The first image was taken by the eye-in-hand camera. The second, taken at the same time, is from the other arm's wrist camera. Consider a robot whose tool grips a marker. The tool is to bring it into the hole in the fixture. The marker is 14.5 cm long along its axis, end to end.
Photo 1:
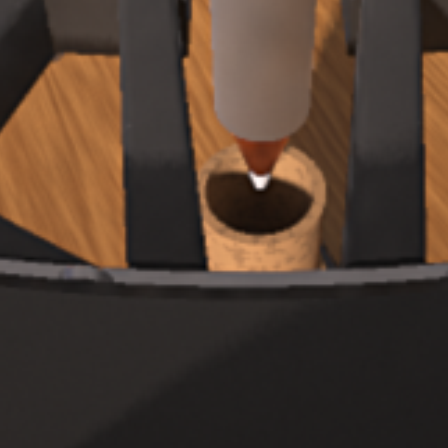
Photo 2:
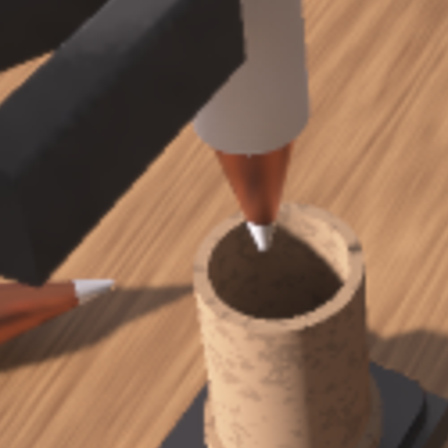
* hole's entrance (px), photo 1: [259, 191]
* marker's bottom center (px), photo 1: [260, 184]
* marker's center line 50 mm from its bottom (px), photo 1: [263, 36]
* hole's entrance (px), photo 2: [279, 264]
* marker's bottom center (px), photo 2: [264, 245]
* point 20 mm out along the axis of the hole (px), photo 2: [271, 180]
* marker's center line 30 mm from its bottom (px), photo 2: [250, 110]
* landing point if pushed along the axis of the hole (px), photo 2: [267, 272]
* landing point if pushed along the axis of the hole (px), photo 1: [260, 200]
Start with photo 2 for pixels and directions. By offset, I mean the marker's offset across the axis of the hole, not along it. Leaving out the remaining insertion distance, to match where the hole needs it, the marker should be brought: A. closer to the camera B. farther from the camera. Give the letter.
B
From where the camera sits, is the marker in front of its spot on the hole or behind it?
in front
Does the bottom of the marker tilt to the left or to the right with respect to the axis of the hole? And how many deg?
0.0°
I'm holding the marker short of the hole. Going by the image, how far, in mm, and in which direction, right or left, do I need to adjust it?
2.0 mm, right
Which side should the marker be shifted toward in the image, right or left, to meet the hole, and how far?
Right, 2.0 mm
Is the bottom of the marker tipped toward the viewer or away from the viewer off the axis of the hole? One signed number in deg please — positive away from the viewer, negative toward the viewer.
0.0
